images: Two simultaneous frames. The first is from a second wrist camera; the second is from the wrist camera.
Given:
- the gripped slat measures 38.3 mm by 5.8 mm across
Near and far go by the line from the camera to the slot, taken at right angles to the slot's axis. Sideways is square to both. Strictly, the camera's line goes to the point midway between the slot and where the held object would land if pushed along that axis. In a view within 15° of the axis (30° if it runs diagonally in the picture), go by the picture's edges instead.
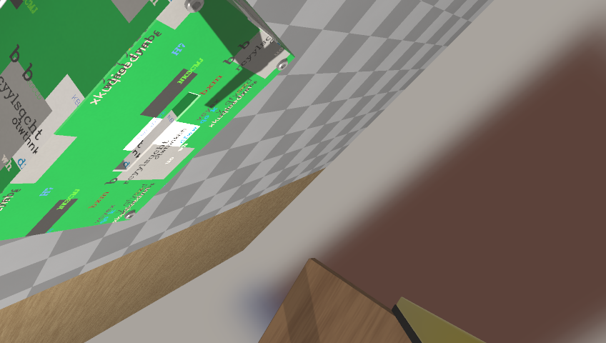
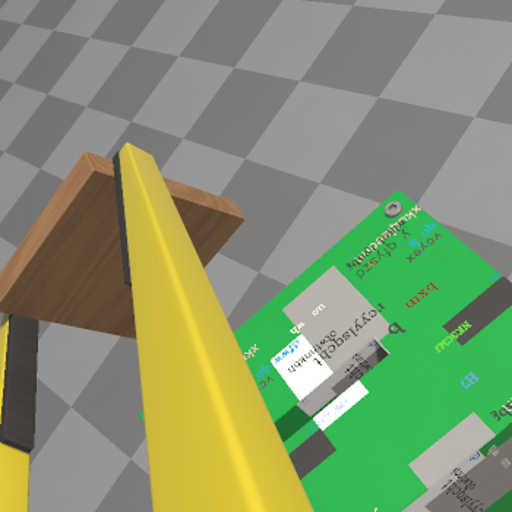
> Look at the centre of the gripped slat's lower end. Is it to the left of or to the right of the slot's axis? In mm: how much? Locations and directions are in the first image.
2.7 mm left
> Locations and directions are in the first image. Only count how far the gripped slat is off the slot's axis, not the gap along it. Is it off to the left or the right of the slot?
left
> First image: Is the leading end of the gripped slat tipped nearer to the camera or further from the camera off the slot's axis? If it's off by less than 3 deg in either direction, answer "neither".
further
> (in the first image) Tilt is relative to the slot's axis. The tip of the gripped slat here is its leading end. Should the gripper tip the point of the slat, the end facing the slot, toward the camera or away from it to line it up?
Toward the camera
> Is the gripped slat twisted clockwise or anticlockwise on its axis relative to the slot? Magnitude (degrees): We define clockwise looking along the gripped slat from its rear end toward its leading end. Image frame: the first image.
8 deg clockwise
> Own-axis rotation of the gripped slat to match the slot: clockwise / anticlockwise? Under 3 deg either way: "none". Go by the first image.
anticlockwise
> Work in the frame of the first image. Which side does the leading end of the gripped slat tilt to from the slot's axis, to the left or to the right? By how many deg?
16 deg left
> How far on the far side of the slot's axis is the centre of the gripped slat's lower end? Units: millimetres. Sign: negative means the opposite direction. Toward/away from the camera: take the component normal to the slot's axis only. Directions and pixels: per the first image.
-5.1
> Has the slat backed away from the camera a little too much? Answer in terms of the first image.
No
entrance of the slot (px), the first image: (156, 133)
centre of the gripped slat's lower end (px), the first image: (278, 312)
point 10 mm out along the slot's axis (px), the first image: (172, 155)
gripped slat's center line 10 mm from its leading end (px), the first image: (305, 332)
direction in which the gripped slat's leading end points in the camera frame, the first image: [-0.81, -0.49, 0.32]
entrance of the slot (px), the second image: (325, 392)
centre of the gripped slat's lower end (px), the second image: (187, 273)
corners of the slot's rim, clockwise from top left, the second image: (264, 429), (373, 337), (388, 353), (276, 447)
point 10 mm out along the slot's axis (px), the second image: (307, 376)
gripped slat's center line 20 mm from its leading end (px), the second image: (116, 254)
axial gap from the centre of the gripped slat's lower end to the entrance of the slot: 72.8 mm
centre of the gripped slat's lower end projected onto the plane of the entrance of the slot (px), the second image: (336, 406)
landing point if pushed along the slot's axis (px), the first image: (145, 132)
